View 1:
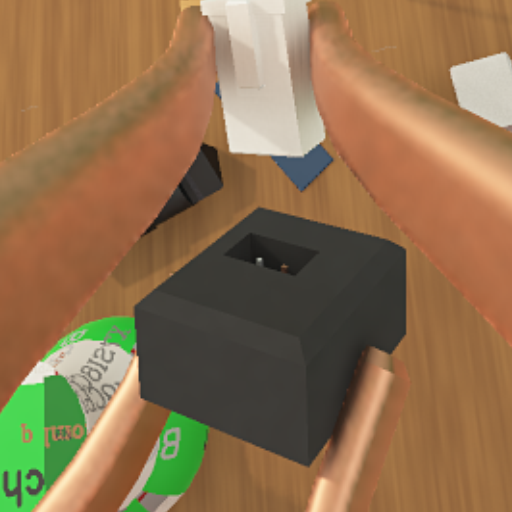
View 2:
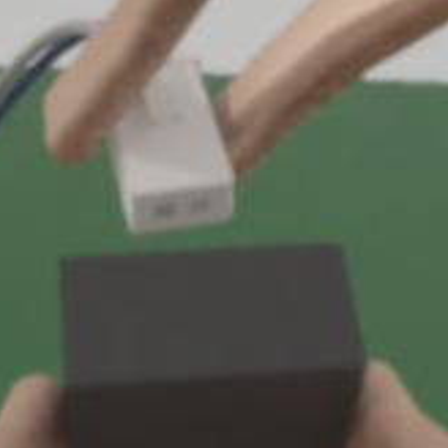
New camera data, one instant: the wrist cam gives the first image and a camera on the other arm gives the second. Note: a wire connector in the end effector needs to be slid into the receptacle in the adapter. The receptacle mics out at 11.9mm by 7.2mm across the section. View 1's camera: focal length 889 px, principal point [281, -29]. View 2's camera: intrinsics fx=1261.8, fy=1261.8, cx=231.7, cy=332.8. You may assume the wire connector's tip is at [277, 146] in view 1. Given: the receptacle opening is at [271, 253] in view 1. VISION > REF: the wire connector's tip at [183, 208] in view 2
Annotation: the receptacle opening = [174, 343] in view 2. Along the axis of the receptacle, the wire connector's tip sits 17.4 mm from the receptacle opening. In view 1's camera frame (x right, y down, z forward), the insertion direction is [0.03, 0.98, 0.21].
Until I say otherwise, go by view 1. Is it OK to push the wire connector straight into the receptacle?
No. Swing the wire connector's rear end 6° to the right and 4° nearer to the camera, pivoting on its tip. Move the wire connector 0.0014 m to the left and 0.0025 m further from the camera. Then guide it straight in.
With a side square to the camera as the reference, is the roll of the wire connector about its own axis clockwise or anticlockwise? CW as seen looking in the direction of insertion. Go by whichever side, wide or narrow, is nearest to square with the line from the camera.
clockwise
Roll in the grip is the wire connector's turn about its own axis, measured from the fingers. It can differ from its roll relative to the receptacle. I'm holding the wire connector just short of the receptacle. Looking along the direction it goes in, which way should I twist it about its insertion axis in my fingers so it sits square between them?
Counterclockwise
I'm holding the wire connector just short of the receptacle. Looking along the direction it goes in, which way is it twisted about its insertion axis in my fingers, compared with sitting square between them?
Clockwise
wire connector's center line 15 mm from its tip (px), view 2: [154, 114]
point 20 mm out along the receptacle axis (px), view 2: [158, 200]
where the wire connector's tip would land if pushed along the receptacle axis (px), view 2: [198, 334]
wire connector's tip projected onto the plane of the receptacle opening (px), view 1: [281, 261]
